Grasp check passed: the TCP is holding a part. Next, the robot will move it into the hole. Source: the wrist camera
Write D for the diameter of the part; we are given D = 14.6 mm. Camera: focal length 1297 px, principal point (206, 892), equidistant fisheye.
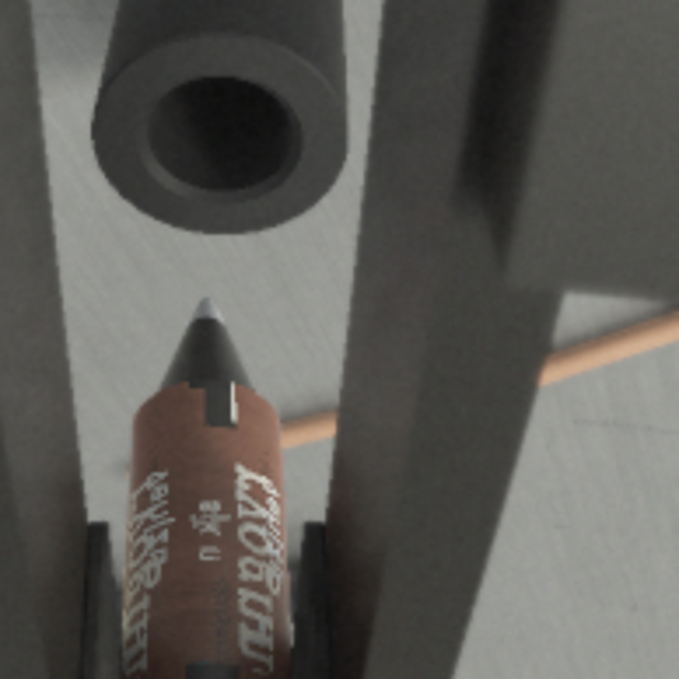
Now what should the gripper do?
Swing the part's rear end 3° left, pivoting on its leading end. Move the part 15 mm to the near side. Then slide it straight in.

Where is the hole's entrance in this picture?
(219, 140)

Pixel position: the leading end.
(206, 302)

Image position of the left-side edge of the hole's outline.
(146, 135)

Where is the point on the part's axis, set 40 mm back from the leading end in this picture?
(206, 598)

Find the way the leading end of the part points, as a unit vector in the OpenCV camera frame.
[0.00, -0.92, 0.39]

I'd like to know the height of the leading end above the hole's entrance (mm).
10 mm

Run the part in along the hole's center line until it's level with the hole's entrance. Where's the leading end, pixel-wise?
(211, 248)
